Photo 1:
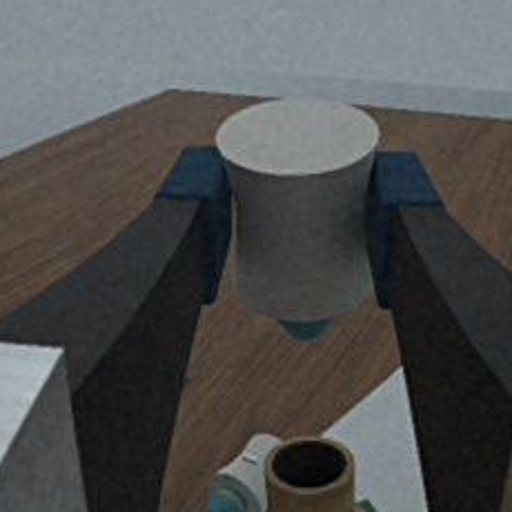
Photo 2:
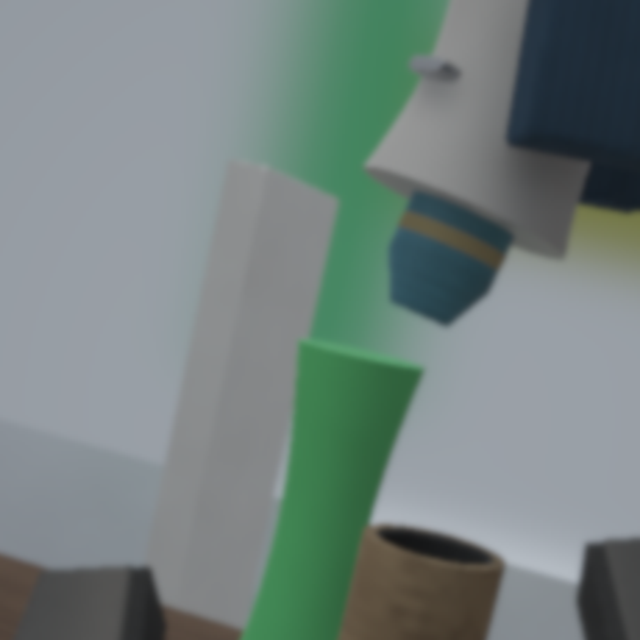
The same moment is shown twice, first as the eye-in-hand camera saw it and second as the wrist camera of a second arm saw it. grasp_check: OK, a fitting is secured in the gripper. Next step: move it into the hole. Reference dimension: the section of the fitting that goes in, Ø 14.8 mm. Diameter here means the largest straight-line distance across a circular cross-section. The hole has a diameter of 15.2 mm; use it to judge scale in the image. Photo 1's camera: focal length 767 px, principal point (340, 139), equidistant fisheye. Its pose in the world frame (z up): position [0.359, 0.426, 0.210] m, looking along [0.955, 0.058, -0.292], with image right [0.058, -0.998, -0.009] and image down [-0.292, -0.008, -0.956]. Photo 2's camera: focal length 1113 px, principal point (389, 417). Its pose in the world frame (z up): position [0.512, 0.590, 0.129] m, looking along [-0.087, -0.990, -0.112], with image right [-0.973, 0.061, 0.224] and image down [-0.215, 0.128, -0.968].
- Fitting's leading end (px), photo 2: (418, 314)
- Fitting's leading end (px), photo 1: (306, 326)

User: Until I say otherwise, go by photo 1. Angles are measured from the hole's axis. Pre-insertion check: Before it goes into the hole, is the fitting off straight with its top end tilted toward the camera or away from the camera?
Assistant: Its top end is tilted 11.3° toward the camera.

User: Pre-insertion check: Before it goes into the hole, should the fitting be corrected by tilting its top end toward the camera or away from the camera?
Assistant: Its top end should be tilted 11.3° away from the camera.
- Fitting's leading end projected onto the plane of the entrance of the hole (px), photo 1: (310, 437)
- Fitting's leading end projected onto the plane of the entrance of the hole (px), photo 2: (368, 532)

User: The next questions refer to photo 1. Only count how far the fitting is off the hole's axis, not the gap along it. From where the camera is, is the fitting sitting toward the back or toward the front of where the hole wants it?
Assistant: back

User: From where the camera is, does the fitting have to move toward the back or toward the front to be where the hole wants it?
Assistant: front
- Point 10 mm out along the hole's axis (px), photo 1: (307, 429)
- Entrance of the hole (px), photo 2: (434, 545)
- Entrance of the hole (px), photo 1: (309, 463)
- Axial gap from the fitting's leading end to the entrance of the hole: 30.4 mm

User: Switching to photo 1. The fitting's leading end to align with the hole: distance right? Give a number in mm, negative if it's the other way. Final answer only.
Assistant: -0.5
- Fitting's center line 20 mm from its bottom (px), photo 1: (302, 251)
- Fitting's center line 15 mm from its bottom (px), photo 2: (465, 211)

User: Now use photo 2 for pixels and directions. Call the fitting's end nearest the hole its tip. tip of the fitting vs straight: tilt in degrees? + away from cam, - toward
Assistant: -2.0°

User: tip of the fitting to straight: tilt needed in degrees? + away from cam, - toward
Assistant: +2.0°
